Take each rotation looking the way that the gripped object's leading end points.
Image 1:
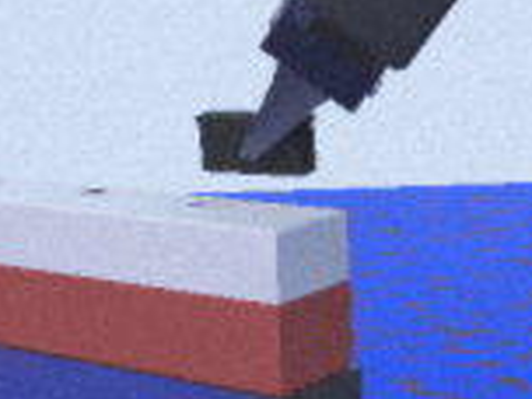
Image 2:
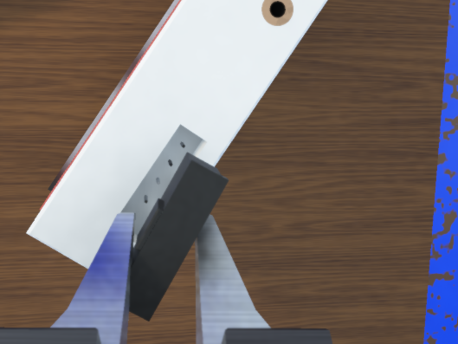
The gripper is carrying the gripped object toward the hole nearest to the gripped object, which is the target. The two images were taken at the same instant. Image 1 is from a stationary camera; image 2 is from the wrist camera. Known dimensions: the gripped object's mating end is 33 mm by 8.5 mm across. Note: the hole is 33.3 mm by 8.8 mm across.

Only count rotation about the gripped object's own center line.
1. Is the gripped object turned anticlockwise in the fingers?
no
